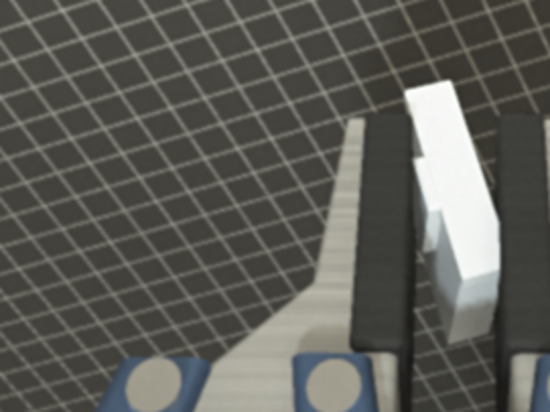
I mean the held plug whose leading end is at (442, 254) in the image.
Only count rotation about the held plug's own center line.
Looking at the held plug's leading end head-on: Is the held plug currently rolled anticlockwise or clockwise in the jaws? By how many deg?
clockwise, 17°
